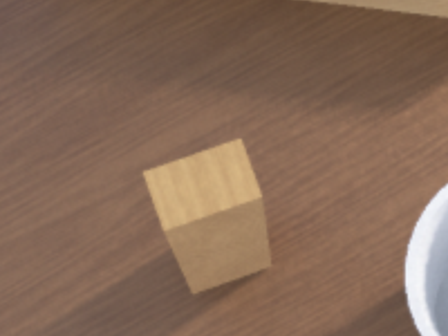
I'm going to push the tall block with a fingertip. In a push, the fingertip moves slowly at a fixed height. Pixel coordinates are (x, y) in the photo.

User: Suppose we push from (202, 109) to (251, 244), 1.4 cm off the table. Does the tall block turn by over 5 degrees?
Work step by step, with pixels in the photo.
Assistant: In the photo, it goes mostly down.
The center of mass is at (214, 224). Projected to the push's height, it's at (221, 248).
The push's line passes right of the center of mass.
Pushing down, right of the center of mass, turns it clockwise.
Answer: Yes.
